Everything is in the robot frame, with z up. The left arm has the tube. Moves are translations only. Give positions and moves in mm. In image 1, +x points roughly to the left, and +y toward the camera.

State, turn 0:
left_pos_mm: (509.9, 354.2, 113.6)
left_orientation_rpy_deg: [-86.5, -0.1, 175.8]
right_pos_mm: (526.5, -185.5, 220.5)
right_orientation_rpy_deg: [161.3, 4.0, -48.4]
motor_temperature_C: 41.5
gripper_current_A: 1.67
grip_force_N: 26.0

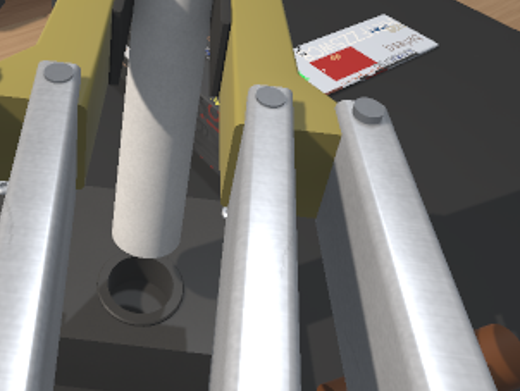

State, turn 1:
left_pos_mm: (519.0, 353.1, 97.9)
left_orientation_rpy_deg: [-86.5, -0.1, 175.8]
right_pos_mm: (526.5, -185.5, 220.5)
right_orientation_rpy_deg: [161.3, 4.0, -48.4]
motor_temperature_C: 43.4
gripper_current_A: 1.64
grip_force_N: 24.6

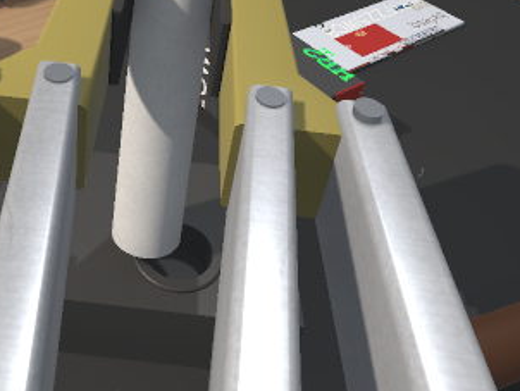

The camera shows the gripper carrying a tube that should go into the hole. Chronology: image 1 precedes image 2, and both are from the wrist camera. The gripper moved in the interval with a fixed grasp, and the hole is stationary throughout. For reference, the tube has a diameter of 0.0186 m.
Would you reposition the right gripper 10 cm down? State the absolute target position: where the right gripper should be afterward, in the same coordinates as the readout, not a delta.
(526.5, -185.5, 120.5)
